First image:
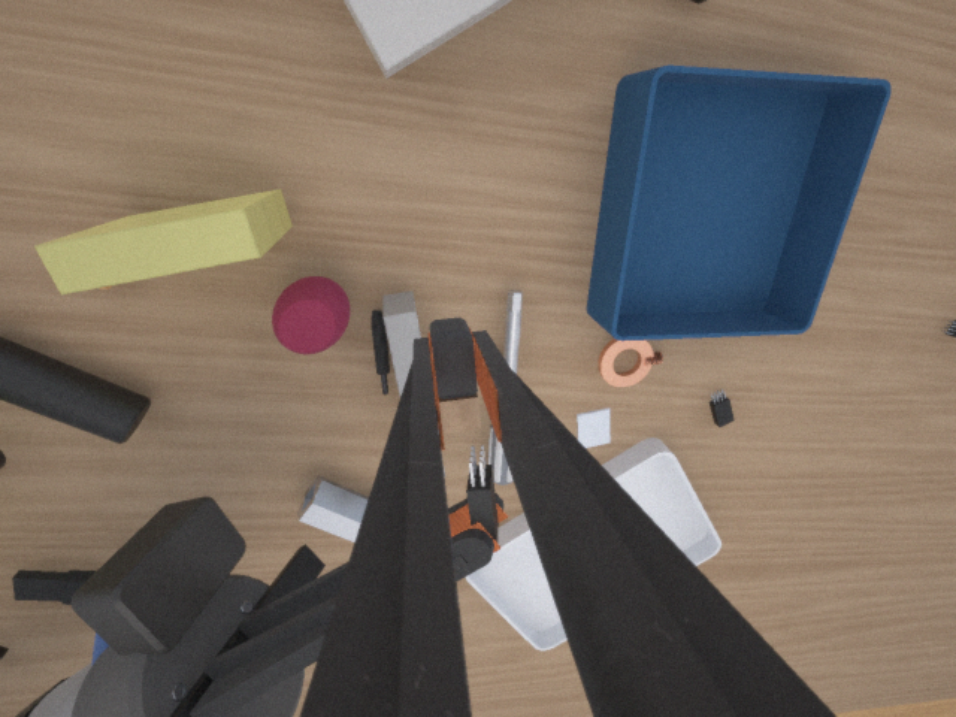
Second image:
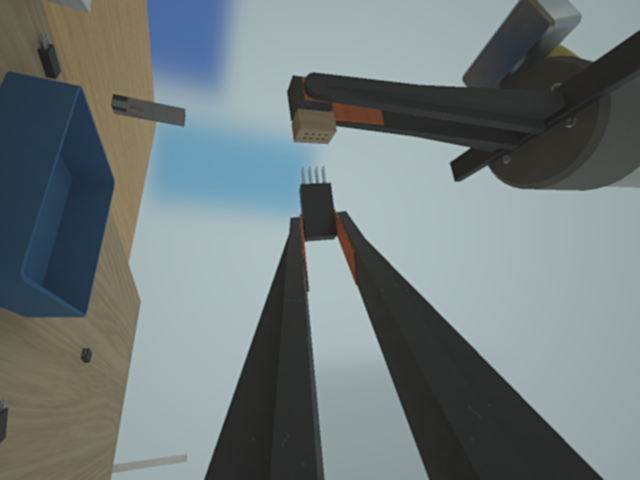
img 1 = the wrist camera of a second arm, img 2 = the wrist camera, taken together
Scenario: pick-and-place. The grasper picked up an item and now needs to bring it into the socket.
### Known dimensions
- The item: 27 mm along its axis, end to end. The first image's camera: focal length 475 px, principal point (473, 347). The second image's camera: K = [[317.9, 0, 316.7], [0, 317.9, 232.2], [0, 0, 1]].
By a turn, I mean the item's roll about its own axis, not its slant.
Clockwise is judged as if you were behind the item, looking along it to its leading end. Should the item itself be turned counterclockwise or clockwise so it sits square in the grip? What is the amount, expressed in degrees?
8° counterclockwise
